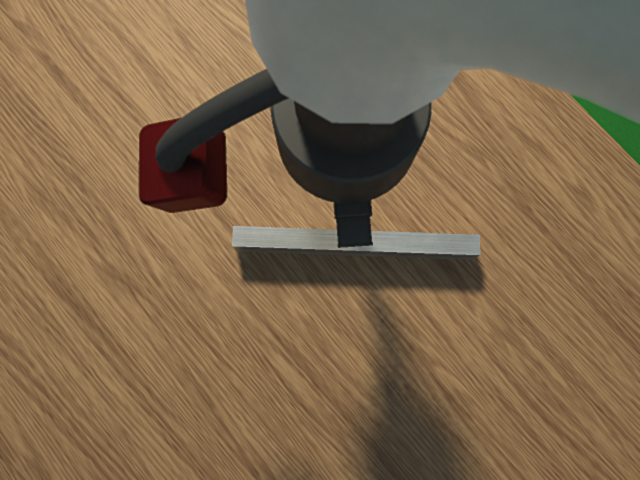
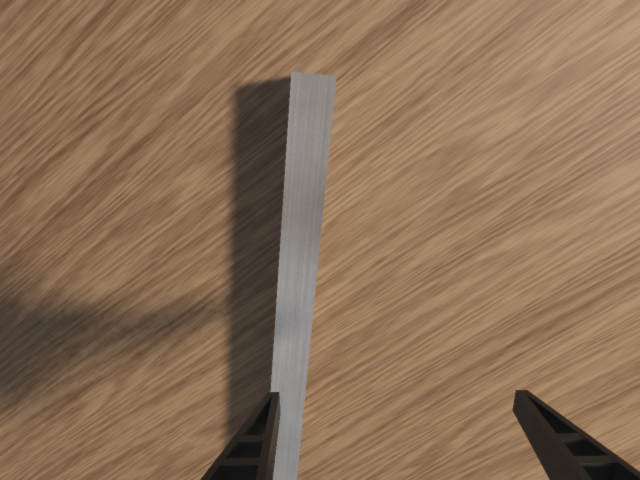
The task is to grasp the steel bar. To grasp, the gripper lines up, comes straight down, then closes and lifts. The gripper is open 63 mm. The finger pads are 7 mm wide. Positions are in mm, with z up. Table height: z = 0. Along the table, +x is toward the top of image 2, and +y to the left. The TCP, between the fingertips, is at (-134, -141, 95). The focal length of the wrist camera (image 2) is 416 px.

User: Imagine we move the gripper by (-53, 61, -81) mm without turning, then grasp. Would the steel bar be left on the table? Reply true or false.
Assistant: true

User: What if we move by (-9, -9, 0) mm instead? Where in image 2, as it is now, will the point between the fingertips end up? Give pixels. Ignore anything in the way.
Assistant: (427, 428)

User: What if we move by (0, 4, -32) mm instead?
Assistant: (369, 336)

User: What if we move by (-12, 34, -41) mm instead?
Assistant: (286, 349)

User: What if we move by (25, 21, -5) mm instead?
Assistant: (317, 310)

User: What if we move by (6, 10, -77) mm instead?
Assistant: (345, 268)

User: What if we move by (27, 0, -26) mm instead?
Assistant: (387, 271)

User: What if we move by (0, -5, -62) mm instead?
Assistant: (384, 296)
